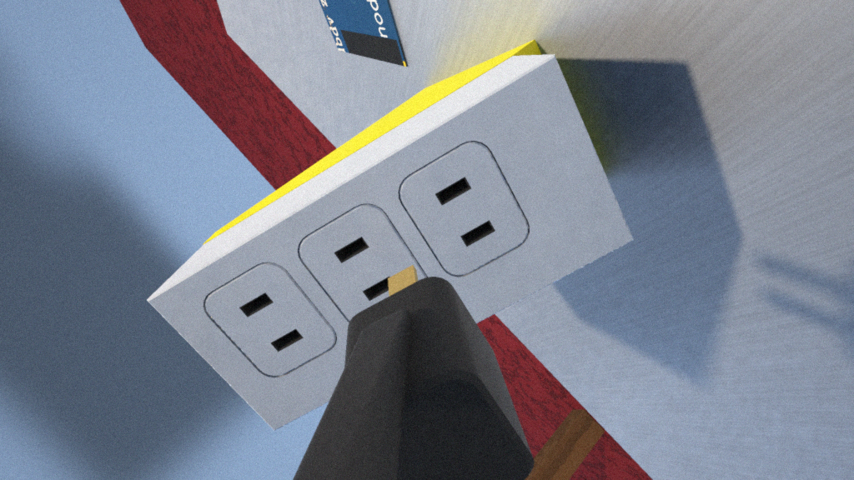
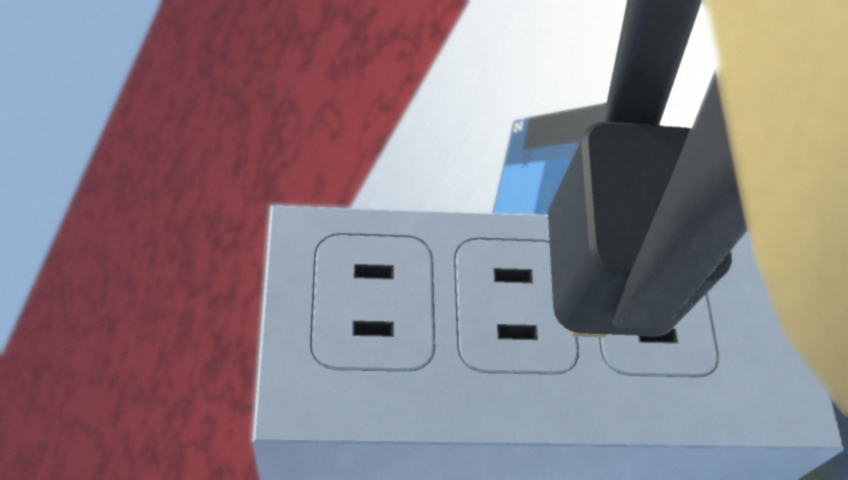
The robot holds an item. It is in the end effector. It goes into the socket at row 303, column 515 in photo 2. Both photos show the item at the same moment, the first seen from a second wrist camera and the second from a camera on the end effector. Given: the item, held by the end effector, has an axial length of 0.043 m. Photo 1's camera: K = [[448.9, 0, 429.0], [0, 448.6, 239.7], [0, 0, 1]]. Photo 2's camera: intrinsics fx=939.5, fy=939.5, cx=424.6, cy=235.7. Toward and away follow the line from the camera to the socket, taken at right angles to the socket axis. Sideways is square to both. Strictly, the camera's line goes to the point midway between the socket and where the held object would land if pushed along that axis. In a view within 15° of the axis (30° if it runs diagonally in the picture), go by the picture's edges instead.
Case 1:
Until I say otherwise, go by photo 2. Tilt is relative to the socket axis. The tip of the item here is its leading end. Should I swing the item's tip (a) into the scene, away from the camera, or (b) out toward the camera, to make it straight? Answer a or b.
b

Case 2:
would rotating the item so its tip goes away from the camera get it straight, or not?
no

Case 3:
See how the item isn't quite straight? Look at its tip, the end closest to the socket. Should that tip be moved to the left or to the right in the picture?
Right

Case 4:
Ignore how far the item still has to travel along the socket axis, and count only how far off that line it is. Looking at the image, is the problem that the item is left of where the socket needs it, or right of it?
It's right of it.

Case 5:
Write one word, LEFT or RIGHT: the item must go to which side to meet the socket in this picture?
LEFT

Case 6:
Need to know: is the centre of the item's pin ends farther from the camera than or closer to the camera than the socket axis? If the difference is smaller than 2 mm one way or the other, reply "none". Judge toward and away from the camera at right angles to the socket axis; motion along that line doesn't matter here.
none

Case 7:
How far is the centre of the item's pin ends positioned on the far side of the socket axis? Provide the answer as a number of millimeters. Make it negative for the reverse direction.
-1

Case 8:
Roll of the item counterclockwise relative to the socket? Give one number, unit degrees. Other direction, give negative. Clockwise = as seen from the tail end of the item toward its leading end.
-1.0

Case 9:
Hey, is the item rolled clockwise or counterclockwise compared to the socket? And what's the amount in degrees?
Clockwise, 1.0°
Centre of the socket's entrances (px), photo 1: (365, 269)
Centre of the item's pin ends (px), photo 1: (416, 293)
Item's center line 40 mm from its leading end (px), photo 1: (440, 442)
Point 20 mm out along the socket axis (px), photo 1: (360, 310)
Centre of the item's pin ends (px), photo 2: (585, 301)
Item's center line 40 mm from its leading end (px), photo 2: (651, 203)
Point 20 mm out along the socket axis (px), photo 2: (534, 256)
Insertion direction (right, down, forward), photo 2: [-0.09, 0.50, 0.86]
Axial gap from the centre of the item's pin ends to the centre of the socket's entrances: 14 mm
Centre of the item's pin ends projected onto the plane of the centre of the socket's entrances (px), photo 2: (568, 331)
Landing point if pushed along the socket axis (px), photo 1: (413, 268)
